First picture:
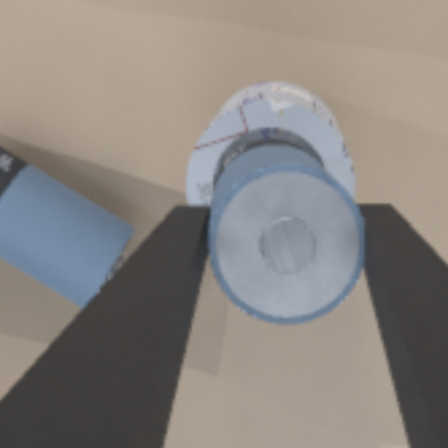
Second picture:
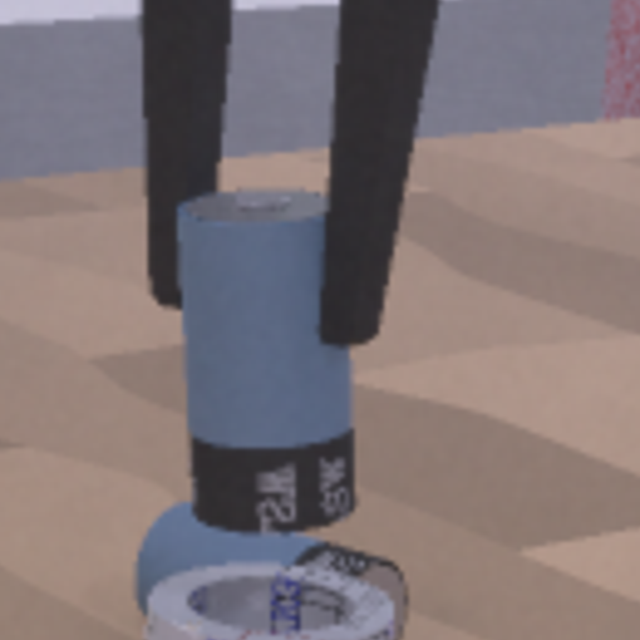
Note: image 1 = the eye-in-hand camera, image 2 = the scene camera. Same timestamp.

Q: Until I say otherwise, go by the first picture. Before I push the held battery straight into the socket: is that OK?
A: No. Swing the held battery's tail end 4° left and 3° down in the image, pivoting on its tip. Shift the held battery 0.5 mm left. Then guide it straight in.
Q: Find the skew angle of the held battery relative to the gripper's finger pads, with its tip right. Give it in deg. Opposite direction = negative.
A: -4
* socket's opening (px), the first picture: [270, 185]
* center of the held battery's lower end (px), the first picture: [271, 199]
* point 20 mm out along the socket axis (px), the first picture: [268, 203]
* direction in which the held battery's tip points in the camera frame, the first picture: [-0.03, 0.04, 1.00]
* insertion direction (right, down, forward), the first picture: [0.04, -0.01, 1.00]
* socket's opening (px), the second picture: [272, 603]
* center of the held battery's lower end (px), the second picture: [274, 510]
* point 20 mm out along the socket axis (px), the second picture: [278, 485]
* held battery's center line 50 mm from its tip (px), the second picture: [261, 205]
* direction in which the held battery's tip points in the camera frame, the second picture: [0.00, 0.95, 0.31]
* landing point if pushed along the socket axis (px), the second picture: [269, 602]
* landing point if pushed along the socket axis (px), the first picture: [272, 185]
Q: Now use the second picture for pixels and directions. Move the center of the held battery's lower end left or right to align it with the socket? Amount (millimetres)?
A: right, 0.4 mm
